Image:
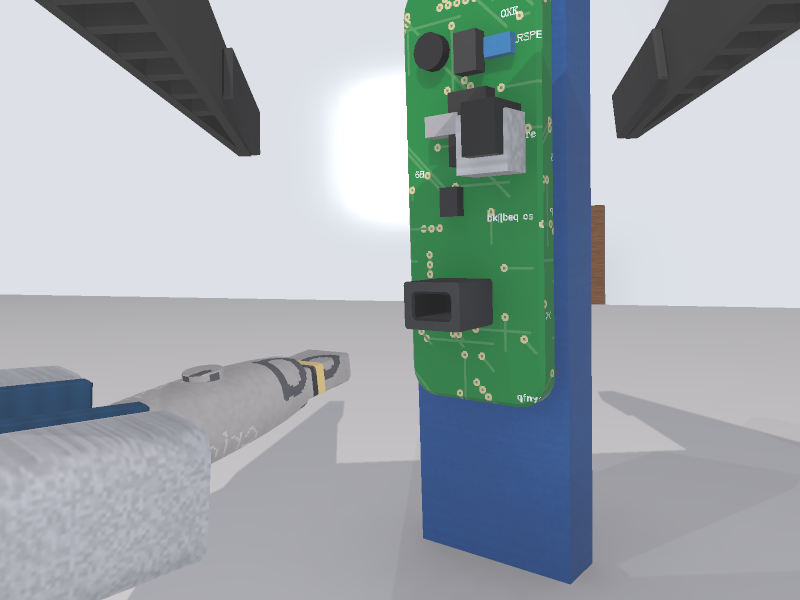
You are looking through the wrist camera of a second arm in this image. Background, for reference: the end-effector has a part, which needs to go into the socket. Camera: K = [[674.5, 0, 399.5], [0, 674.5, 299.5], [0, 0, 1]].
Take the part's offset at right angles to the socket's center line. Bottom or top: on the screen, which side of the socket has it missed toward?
bottom
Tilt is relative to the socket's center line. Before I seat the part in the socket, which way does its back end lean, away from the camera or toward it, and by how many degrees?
Toward the camera, by 3.8 degrees.
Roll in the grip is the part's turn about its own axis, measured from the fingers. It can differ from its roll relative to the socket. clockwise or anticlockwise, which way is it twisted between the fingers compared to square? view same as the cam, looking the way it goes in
anticlockwise
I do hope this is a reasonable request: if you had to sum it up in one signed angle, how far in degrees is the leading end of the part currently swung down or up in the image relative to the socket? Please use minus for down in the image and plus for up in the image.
+6.5°
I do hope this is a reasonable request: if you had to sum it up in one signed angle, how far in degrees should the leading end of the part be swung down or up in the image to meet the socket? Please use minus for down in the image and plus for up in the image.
-6.5°
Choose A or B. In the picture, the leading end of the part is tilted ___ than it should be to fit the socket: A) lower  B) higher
B
